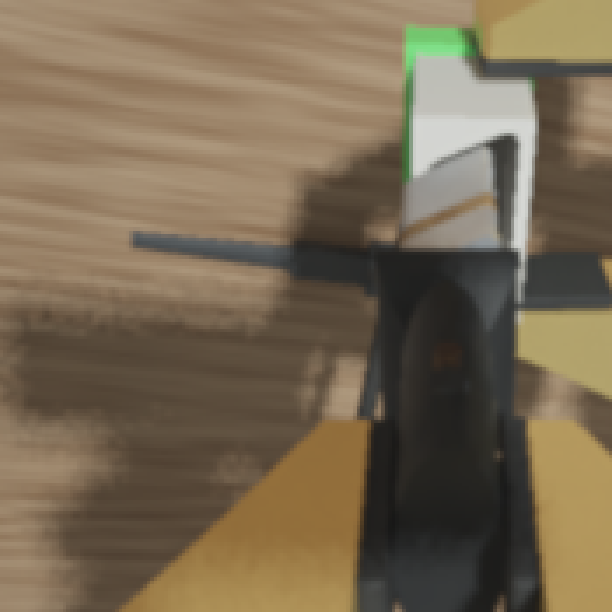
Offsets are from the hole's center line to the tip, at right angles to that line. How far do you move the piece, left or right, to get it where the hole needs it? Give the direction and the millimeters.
3.0 mm right
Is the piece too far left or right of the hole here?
left
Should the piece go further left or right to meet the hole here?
right
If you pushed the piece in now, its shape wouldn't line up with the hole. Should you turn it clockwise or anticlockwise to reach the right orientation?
Turn it clockwise.
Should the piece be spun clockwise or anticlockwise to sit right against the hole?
clockwise
